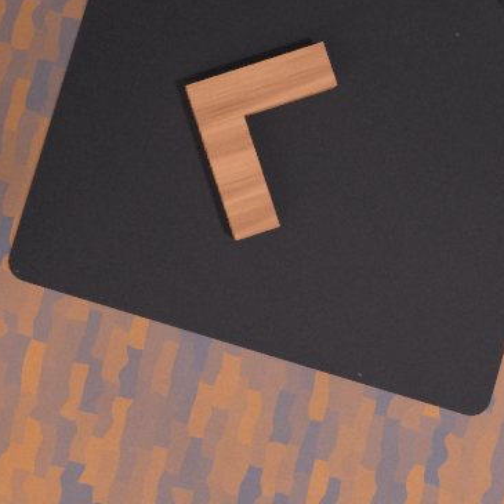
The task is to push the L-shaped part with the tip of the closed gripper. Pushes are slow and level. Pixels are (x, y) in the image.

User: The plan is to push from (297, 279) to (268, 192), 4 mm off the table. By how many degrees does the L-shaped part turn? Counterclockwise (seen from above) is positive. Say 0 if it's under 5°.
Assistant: 0
